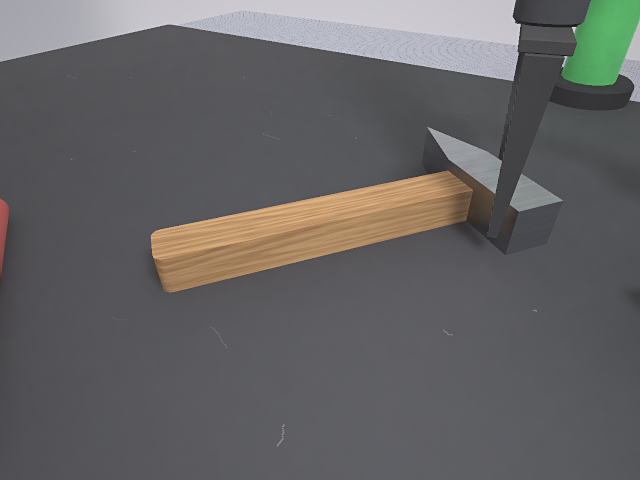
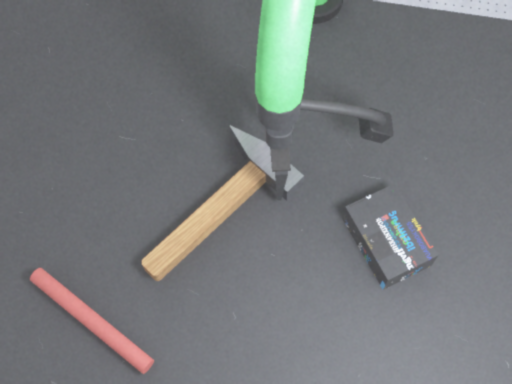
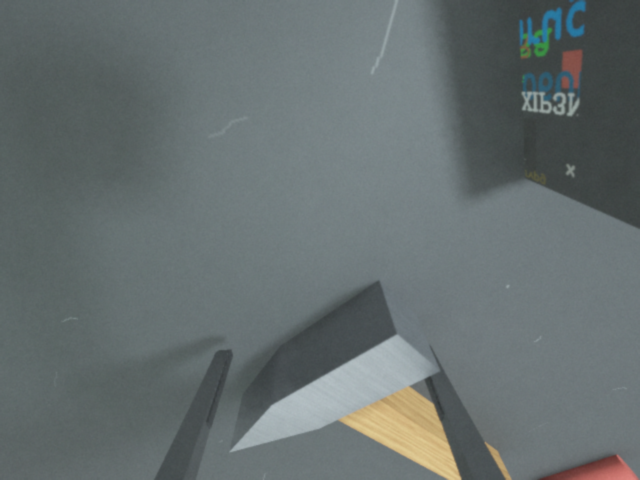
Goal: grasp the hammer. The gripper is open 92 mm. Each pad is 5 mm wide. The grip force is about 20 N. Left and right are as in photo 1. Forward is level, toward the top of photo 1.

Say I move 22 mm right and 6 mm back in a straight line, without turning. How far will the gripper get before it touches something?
About 6 mm
